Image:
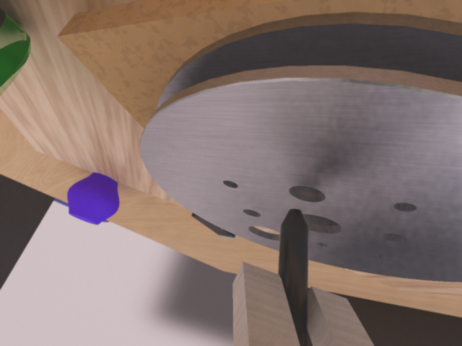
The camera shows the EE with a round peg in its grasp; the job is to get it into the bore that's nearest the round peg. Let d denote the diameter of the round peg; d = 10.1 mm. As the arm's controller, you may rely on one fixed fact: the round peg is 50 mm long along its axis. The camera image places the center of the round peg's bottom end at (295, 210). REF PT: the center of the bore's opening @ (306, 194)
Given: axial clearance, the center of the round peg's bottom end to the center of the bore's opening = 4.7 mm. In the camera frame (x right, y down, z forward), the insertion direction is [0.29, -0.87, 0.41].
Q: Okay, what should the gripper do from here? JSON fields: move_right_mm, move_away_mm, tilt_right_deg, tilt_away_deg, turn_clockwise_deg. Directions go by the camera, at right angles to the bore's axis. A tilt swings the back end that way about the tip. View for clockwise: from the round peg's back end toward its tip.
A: {"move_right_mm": 2.7, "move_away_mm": -5.7, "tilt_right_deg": -10, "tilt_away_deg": -7, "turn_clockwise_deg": 0}
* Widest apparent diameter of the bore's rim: 37 px
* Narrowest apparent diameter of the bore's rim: 14 px
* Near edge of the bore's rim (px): (308, 186)
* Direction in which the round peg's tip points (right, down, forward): [0.11, -0.94, 0.34]
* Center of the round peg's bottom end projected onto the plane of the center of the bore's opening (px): (297, 198)
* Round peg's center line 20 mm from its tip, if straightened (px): (282, 264)
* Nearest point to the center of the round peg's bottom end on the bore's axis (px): (304, 206)
